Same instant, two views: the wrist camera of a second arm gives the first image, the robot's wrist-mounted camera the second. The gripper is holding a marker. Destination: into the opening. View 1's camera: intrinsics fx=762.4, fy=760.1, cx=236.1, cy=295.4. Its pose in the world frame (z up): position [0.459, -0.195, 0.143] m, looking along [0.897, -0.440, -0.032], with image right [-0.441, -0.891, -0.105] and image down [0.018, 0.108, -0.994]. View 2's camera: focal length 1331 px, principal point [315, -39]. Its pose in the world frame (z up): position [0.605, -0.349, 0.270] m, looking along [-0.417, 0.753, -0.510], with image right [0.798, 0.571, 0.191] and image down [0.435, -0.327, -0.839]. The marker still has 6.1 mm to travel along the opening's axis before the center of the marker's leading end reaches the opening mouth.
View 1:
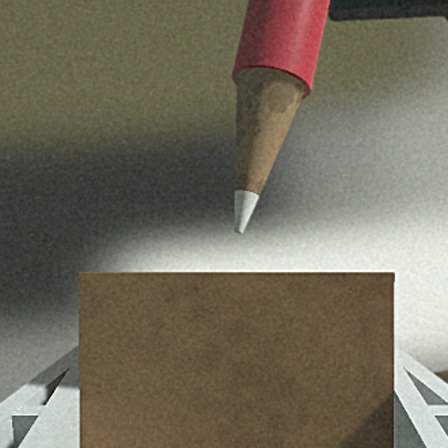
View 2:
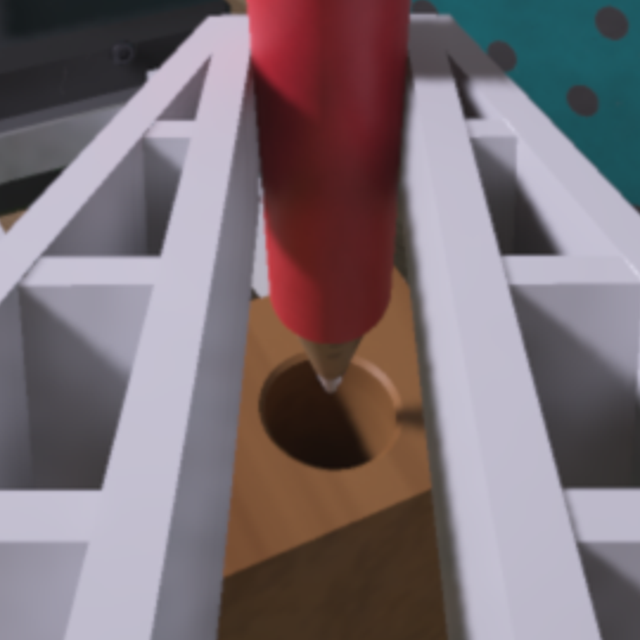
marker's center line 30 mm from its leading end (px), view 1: [278, 51]
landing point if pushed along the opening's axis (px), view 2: [325, 419]
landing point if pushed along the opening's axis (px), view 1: [238, 272]
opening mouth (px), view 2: [330, 407]
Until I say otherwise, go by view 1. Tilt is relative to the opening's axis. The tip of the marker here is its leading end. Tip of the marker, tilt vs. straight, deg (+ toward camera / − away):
10°
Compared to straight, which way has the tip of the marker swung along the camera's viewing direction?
Toward the camera
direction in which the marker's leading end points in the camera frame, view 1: [-0.21, 0.97, -0.14]
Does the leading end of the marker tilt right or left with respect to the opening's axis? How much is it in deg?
left, 12°
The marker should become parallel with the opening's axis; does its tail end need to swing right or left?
left
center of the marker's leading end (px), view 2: [330, 387]
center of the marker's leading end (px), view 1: [238, 232]
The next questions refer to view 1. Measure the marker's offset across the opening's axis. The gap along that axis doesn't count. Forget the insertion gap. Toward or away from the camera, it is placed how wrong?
Too far away from the camera
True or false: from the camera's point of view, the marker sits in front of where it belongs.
False
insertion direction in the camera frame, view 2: [-0.10, 0.82, 0.56]
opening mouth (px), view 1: [229, 272]
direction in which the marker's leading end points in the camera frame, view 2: [0.01, 0.66, 0.75]
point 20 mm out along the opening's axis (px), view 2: [349, 294]
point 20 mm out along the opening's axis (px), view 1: [229, 139]
